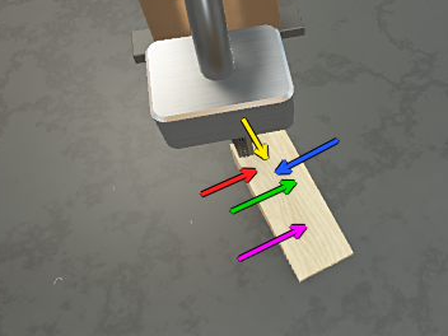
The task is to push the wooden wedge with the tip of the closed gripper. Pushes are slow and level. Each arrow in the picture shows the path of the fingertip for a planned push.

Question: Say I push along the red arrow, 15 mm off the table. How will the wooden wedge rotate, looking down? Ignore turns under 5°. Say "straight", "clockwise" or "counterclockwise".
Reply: clockwise

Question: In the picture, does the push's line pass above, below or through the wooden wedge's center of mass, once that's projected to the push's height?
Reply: Above it

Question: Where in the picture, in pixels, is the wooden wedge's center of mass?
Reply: [281, 185]
